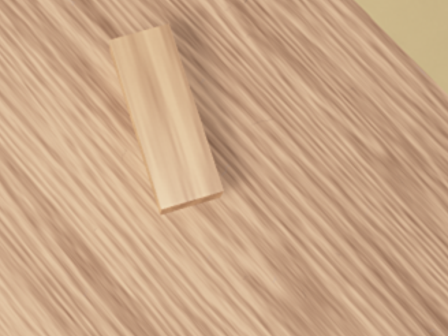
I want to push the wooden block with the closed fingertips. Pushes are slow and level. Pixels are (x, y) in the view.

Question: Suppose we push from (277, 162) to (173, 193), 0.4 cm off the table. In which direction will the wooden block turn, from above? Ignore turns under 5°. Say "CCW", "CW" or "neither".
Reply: CW
